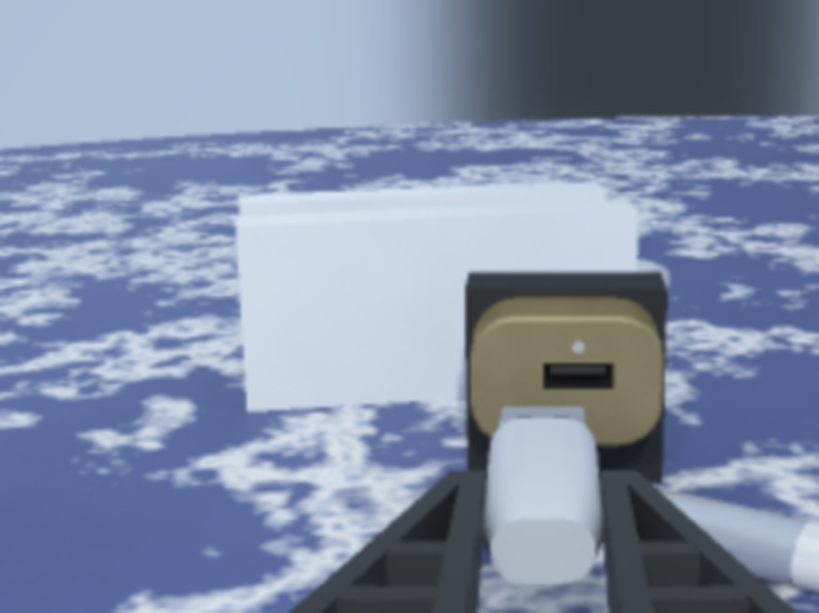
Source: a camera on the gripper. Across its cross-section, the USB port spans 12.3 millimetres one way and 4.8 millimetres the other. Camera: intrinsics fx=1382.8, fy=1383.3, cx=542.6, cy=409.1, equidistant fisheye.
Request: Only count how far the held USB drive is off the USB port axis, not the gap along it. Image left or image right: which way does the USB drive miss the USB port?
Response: Image left

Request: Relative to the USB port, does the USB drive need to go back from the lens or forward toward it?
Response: Back from the lens, 4.8 mm.

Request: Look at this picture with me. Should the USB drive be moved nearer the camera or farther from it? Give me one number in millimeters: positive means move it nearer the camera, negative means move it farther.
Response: -4.8 mm
